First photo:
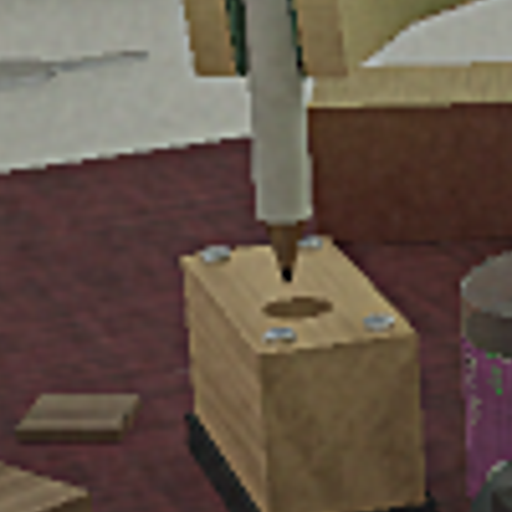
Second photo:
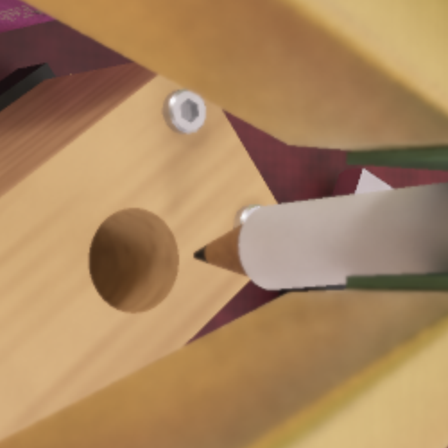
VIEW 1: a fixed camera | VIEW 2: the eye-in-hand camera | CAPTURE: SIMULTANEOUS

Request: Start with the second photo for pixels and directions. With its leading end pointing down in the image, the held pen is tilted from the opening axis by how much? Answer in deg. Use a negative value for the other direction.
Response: 2
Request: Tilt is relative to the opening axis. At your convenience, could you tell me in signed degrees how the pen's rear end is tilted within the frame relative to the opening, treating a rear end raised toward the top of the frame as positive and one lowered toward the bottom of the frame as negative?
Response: +2°
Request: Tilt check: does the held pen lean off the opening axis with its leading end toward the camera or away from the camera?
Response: Toward
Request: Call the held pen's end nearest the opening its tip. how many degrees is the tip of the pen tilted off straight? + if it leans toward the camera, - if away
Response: +2°
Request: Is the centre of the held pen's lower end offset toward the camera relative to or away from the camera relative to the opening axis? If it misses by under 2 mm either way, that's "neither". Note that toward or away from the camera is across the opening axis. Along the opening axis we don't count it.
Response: Away
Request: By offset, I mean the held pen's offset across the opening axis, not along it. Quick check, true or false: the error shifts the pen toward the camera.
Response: False
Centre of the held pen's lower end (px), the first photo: (287, 283)
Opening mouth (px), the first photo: (297, 308)
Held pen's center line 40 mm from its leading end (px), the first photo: (276, 67)
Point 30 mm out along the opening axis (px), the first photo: (285, 147)
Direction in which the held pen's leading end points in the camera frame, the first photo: [-0.01, 0.90, 0.43]
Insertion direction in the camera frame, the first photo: [0.02, 0.92, 0.39]
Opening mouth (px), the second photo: (135, 260)
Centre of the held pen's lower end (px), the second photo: (196, 255)
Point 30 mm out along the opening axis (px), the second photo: (302, 252)
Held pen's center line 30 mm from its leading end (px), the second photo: (378, 236)
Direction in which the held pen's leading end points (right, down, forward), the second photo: [-0.81, 0.10, 0.58]
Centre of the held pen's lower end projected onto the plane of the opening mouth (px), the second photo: (165, 256)
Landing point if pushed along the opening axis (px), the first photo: (290, 315)
